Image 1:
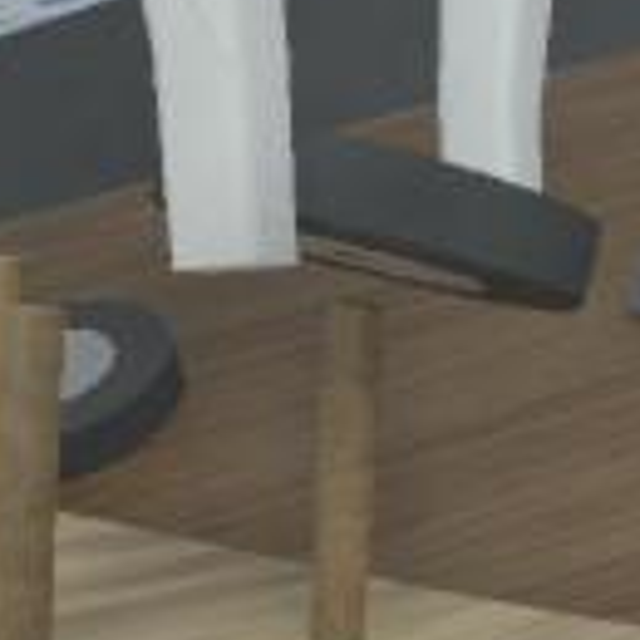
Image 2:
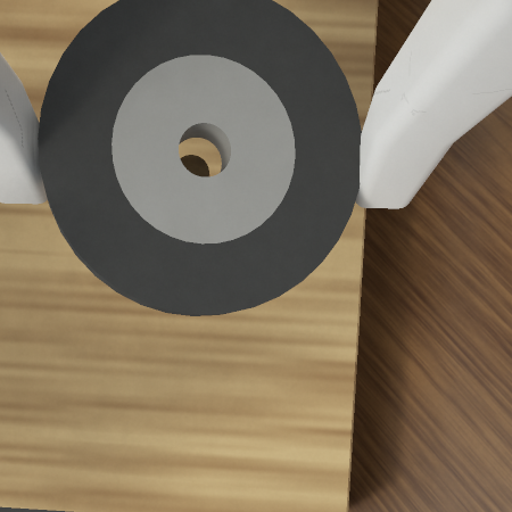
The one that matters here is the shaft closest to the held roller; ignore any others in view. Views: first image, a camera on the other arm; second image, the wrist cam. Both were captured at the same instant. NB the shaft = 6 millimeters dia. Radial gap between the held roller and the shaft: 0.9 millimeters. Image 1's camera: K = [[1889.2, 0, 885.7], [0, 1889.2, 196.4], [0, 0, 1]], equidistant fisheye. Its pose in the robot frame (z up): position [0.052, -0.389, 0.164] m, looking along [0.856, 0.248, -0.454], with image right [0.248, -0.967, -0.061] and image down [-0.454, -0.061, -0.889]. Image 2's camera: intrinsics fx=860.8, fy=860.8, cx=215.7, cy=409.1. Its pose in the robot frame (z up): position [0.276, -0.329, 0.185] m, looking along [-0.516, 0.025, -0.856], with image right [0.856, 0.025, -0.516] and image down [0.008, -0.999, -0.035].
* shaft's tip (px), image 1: [357, 304]
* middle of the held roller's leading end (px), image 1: [365, 258]
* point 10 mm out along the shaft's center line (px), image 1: [365, 210]
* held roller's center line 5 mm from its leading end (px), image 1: [376, 213]
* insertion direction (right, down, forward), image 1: [-0.09, 1.00, -0.02]
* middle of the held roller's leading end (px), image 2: [197, 162]
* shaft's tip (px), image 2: [191, 172]
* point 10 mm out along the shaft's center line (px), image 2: [187, 154]
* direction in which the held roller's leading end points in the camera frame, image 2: [-0.15, -0.08, 0.99]
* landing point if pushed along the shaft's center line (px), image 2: [198, 171]
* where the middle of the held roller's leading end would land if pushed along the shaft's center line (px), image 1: [361, 303]
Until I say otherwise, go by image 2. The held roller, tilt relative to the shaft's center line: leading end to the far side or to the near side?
far side
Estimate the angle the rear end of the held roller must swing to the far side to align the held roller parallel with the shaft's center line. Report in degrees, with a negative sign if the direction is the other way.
7
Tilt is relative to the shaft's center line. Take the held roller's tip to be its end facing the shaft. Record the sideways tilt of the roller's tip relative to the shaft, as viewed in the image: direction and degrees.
Left, 9°
